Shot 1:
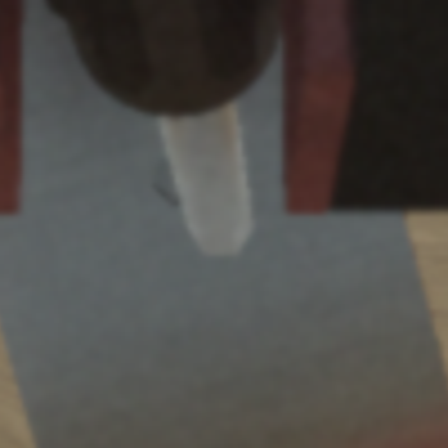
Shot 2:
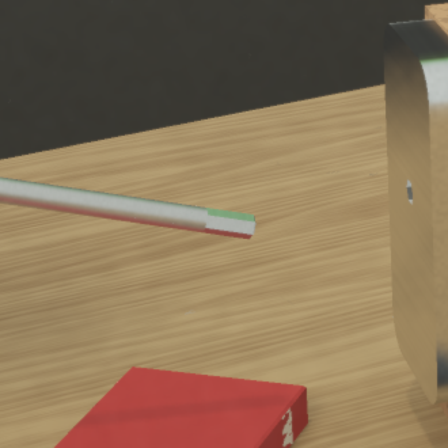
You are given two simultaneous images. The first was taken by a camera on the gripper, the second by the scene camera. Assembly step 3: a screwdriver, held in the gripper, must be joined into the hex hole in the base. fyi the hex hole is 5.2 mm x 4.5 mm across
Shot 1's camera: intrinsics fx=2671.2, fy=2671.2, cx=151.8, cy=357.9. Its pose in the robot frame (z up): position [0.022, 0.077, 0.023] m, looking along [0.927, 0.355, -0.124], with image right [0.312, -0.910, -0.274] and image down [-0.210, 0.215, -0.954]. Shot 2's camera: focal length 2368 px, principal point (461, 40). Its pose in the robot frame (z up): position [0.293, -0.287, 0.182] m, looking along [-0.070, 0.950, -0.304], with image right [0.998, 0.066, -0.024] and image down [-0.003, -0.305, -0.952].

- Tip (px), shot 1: (221, 228)
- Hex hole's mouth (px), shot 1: (180, 178)
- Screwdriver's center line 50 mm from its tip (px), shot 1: (187, 65)
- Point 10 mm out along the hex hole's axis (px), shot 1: (181, 185)
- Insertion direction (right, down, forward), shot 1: [0.00, -0.13, 0.99]
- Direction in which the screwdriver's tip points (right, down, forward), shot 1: [0.07, 0.15, 0.99]
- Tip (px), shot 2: (252, 227)
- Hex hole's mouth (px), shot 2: (409, 191)
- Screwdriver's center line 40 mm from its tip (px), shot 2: (53, 198)
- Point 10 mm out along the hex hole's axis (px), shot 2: (361, 197)
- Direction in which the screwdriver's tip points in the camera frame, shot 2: [0.93, 0.17, 0.33]
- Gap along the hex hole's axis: 32.7 mm
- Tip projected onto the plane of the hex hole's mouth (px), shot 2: (412, 207)
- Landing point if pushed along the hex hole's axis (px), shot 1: (212, 199)
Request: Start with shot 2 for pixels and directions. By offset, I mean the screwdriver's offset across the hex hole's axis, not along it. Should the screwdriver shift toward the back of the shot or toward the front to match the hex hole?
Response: Toward the back
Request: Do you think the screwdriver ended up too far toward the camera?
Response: Yes
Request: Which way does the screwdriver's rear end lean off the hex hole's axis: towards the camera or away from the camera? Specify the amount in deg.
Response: Towards, 7°
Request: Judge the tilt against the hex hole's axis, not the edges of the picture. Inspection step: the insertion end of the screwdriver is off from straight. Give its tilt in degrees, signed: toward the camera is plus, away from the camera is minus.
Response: -7°
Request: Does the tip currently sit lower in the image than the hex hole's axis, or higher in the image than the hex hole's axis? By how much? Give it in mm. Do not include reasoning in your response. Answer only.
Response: Lower, 3.3 mm
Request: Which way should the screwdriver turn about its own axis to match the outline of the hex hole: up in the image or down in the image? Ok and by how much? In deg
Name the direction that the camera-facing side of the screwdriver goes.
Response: Up, 16°
